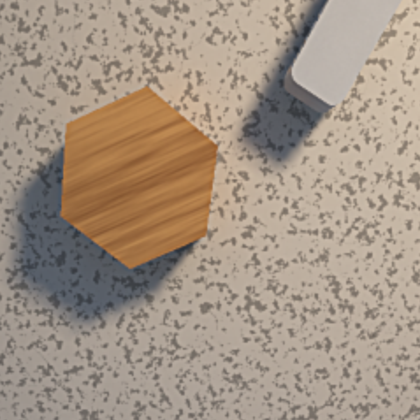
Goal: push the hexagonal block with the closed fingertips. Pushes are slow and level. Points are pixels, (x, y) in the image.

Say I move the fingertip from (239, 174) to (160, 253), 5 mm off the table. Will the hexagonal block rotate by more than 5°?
Yes.
